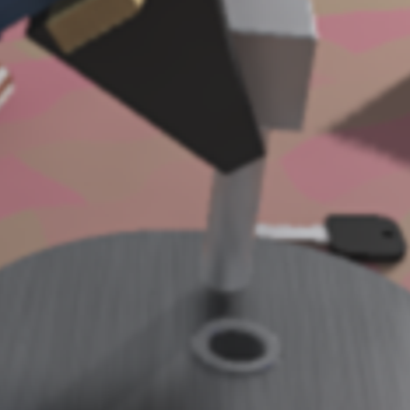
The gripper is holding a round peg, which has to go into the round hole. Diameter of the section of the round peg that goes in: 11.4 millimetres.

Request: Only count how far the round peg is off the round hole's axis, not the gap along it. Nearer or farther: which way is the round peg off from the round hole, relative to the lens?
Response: Farther
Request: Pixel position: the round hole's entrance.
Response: (236, 343)
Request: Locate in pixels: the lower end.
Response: (224, 277)
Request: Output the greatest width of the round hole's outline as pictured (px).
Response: 58 px
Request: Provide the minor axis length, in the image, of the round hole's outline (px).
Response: 33 px
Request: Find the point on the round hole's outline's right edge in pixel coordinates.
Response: (265, 347)
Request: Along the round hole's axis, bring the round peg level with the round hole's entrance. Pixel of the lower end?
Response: (223, 285)
